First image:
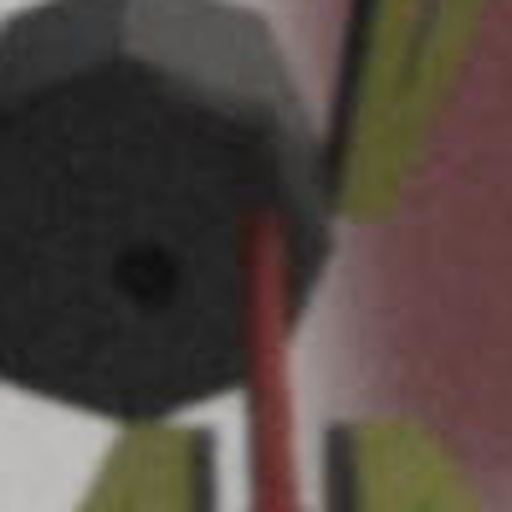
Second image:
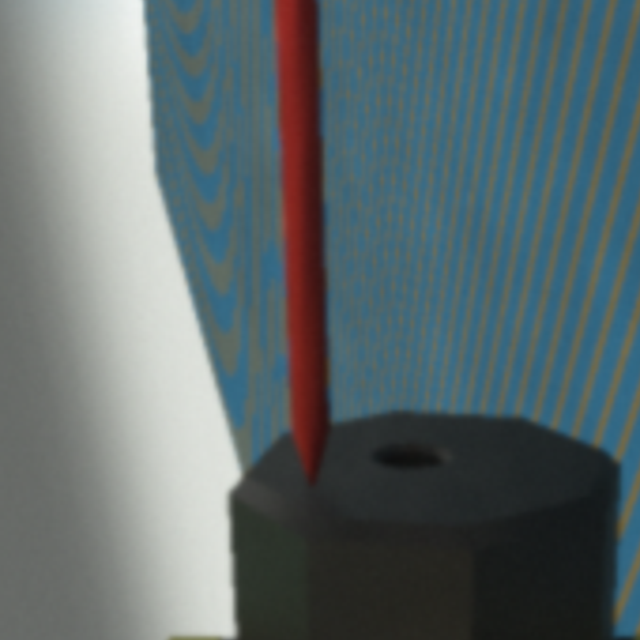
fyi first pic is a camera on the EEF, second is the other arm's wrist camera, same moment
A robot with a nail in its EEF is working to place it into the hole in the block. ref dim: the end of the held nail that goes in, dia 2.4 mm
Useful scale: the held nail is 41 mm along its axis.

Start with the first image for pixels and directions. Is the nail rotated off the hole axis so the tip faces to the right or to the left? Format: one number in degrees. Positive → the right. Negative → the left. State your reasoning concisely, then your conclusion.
Tip at (255, 206)
30 mm back along its center line: (270, 446)
If it were straight, that would be at (270, 446)
The difference has a component of 0.0 px to the left
At about 20.94 px/mm, that's 0.0 / 20.94 = 0.0 mm
Its rear end leans asin(0.0 / 30) = 0° that way
Answer: 0

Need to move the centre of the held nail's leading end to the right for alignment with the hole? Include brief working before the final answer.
Tip at (255, 206), hole at (143, 279)
Gap along the axis ≈ 0.1 mm
Pushed straight in, it lands at (255, 205)
Its miss has a component of 112.7 px to the right
Scale that way ≈ 16.7 px/mm
Offset = 112.7 / 16.7 = 6.7 mm
Answer: no

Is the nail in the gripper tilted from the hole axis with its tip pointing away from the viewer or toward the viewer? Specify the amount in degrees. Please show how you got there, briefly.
Tip at (255, 206)
30 mm back along its center line: (270, 446)
If it were straight, that would be at (270, 446)
The difference has a component of 0.0 px away from the viewer
At about 18.45 px/mm, that's 0.0 / 18.45 = 0.0 mm
Its rear end leans asin(0.0 / 30) = 0° that way
Answer: 0°

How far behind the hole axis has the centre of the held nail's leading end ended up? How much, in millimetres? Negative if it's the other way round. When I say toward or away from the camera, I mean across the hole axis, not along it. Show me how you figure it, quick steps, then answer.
The first image: tip at (255, 206), hole at (143, 279)
The second image: tip at (312, 485), hole at (411, 455)
Let g be the gap along the axis, d the offset away from the first image's camera, and s the offset to the right in the first image
s ≈ 6.8 mm
In the first image it looks -4.7 mm out along the axis: 0.41 g + 0.91 d - 0.05 s = -4.7
In the second image it looks -1.7 mm out along the axis: 0.95 g + 0.31 d - 0.05 s = -1.7
Solving: g = 0.2 mm, d = -4.9 mm
Answer: -4.9
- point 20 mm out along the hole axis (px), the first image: (135, 436)
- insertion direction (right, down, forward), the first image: [-0.03, -0.42, 0.91]
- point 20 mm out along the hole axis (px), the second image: (408, 126)
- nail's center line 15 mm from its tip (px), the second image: (304, 231)
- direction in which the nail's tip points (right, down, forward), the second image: [0.01, 0.92, 0.39]
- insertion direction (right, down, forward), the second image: [0.01, 0.92, 0.39]
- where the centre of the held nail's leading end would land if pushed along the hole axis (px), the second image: (312, 488)

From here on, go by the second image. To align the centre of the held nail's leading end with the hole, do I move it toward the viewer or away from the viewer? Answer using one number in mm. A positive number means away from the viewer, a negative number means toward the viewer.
5.7

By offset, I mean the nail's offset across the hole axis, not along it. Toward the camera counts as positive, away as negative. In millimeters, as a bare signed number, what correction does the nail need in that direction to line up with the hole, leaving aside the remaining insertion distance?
-5.7
